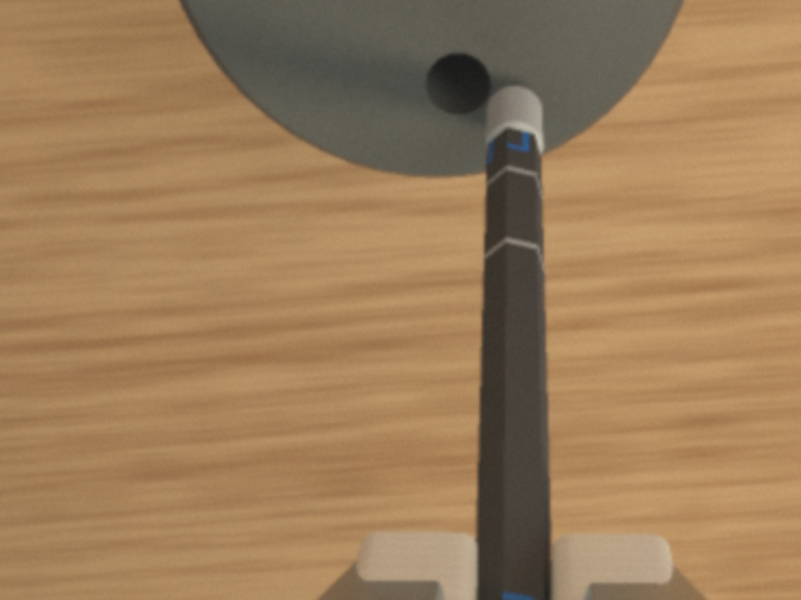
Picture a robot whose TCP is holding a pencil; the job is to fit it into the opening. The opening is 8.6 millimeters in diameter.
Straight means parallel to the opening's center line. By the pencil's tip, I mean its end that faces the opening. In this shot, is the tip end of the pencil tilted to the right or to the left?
It's tilted to the right.
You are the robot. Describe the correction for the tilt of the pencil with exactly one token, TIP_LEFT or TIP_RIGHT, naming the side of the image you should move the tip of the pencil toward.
TIP_LEFT
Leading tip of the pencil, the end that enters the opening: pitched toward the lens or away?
Toward the lens
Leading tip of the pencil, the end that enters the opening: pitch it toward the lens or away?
Away
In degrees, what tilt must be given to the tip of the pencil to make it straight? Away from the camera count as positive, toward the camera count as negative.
+5°
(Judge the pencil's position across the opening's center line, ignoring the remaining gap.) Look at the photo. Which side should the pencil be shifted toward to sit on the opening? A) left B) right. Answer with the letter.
A
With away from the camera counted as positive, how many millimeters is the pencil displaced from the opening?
3.5 mm
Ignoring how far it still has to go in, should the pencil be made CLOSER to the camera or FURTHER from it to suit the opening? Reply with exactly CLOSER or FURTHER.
CLOSER
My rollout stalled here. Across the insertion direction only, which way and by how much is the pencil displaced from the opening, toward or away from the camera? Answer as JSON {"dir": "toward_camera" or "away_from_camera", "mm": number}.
{"dir": "away_from_camera", "mm": 3.5}
